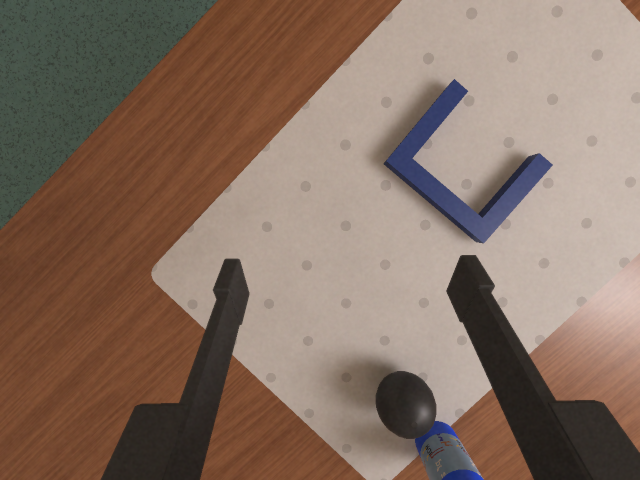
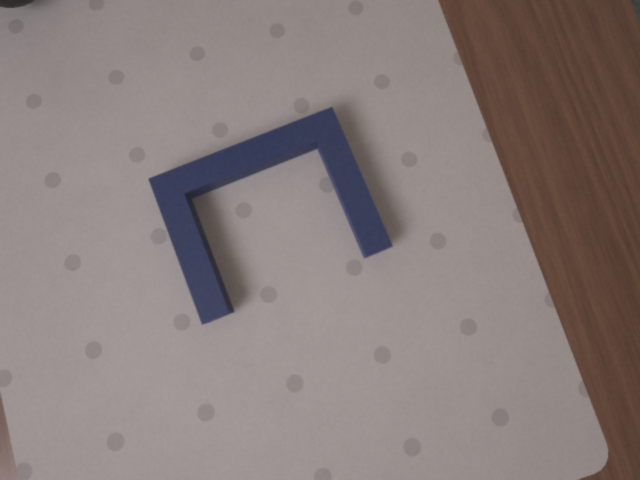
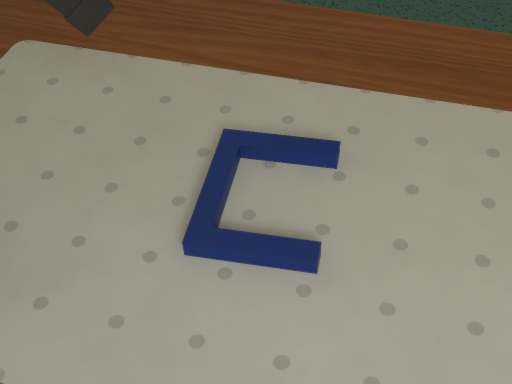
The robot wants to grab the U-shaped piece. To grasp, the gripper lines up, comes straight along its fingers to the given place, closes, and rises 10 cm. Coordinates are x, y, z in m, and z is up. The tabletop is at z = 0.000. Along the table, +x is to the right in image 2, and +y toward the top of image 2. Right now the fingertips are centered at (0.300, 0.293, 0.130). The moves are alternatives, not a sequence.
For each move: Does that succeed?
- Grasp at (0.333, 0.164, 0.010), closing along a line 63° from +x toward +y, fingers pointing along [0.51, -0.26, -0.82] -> No
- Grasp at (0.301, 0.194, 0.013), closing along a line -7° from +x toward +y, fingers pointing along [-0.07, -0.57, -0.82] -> No
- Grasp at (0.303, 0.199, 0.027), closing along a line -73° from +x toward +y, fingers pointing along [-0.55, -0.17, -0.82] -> No
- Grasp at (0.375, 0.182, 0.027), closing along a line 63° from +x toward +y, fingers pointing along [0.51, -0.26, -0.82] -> No
